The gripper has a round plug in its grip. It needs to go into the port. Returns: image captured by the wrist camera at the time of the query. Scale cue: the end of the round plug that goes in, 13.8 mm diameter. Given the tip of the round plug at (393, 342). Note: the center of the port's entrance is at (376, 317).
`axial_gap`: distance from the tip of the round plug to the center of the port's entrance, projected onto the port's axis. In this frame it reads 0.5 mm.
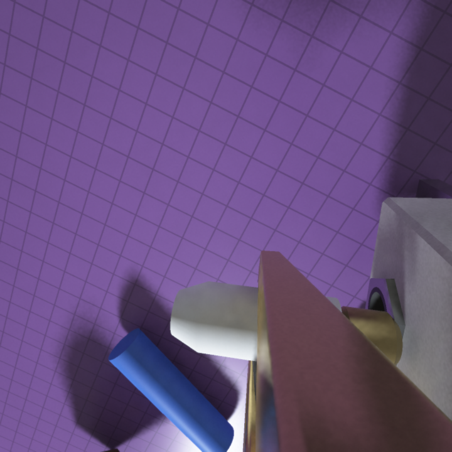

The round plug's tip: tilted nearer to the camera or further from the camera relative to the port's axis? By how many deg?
Further, 2.7°

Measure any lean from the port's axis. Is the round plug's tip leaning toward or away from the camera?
It's leaning away from the camera.

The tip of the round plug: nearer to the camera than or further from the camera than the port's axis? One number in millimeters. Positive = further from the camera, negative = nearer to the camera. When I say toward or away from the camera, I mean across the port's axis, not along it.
-13.0

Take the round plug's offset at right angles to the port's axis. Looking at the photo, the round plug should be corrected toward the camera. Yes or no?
No

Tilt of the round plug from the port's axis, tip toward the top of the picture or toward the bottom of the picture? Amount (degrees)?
Down, 3.8°

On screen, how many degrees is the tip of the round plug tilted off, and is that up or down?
3.8°, down
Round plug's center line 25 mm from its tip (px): (287, 327)
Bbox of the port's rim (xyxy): [369, 292, 385, 344]
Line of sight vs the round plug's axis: 68.0°
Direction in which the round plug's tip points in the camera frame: [0.99, 0.11, -0.10]
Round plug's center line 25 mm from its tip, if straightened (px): (286, 334)
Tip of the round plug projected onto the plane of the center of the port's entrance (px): (396, 342)
